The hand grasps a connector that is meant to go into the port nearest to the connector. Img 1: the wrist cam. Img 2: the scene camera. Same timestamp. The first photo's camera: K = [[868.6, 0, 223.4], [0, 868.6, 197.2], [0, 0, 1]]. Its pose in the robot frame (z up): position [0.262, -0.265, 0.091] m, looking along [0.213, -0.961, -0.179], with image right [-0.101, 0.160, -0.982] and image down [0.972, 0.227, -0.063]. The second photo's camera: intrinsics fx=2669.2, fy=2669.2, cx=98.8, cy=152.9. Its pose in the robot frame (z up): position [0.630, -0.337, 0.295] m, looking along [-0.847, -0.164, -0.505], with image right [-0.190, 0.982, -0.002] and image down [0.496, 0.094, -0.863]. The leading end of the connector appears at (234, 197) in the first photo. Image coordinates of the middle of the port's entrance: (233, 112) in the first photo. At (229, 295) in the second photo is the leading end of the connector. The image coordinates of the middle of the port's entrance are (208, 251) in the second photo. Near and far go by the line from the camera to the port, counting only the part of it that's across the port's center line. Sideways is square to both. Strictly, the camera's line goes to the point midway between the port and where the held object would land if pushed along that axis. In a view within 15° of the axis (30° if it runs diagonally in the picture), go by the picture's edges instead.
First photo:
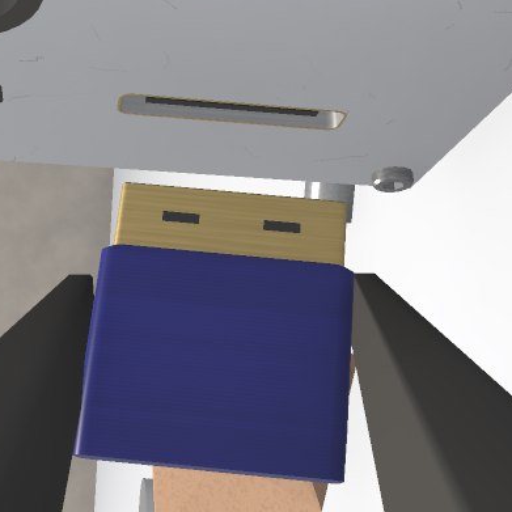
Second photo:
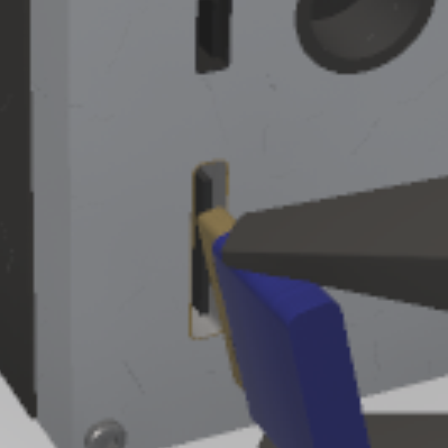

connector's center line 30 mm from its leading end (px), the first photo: (212, 413)
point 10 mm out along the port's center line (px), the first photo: (233, 176)
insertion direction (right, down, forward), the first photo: [-0.01, -0.93, 0.36]
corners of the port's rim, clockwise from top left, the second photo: (194, 166), (226, 159), (222, 332), (190, 339)
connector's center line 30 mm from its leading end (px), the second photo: (312, 384)
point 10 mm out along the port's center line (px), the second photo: (235, 283)
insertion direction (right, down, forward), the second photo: [-0.39, -0.46, 0.79]
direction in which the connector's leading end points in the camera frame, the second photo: [-0.36, -0.38, 0.85]
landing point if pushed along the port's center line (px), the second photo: (196, 256)
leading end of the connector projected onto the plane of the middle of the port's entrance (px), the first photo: (233, 119)
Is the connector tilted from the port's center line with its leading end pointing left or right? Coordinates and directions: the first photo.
right
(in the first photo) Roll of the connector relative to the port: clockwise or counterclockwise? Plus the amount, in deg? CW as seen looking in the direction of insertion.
counterclockwise, 11 deg
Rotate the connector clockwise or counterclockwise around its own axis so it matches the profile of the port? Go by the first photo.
clockwise
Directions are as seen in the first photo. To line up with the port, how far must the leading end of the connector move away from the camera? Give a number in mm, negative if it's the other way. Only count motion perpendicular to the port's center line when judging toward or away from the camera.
-2.2
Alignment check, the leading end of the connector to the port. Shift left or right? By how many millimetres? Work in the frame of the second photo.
right, 2.1 mm
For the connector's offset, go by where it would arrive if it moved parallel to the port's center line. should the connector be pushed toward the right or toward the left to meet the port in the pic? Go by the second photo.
toward the right
